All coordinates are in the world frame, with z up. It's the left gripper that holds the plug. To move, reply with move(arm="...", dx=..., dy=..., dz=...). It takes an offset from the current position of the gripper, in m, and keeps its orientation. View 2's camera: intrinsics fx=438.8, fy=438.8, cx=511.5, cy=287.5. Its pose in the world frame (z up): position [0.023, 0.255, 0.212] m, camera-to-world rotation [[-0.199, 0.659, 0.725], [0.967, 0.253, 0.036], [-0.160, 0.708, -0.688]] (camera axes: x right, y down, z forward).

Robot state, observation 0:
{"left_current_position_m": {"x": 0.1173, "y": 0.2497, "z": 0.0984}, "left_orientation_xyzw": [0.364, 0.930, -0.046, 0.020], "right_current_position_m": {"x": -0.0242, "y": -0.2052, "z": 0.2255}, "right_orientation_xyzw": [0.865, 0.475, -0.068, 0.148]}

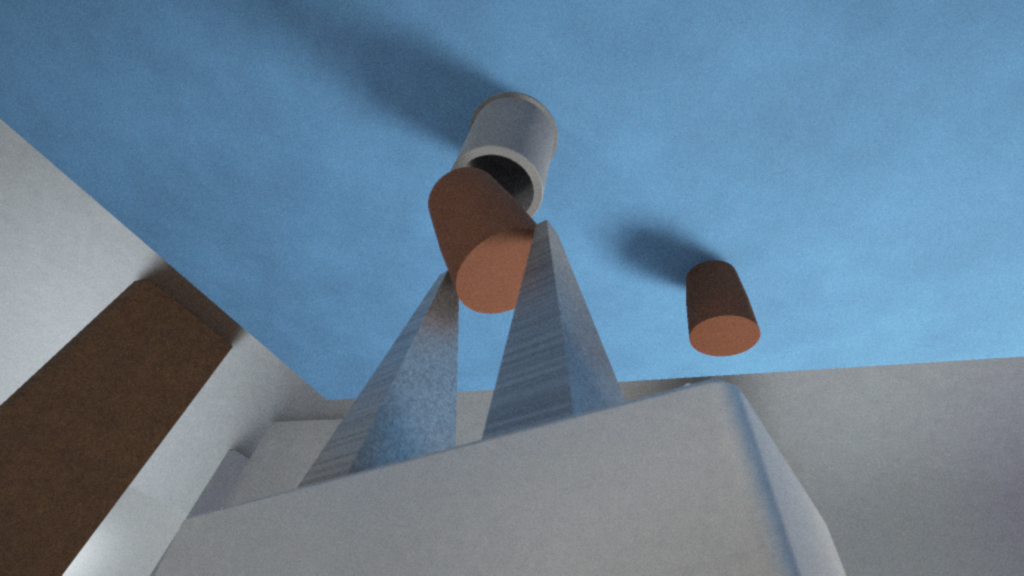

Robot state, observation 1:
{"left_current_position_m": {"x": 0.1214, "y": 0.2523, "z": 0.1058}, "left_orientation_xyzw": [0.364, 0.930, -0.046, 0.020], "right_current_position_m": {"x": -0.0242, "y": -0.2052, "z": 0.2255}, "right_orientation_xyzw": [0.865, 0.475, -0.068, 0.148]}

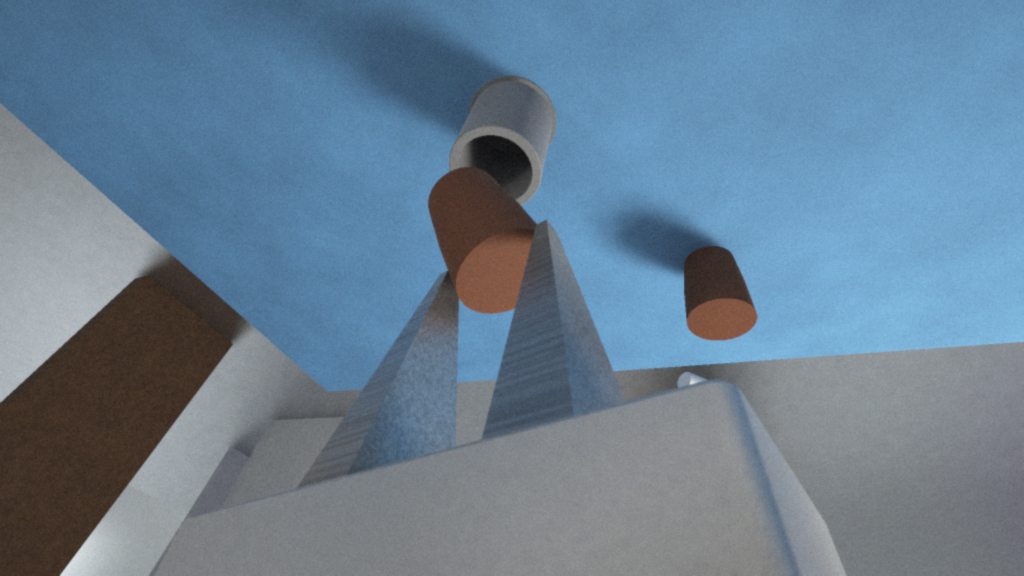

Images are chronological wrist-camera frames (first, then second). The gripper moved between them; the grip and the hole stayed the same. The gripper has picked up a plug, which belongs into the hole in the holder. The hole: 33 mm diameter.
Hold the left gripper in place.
move(arm="left", dx=0.0000, dy=0.0000, dz=0.0000)
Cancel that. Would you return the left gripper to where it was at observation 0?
move(arm="left", dx=-0.0041, dy=-0.0026, dz=-0.0074)
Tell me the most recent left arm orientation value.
[0.364, 0.930, -0.046, 0.020]
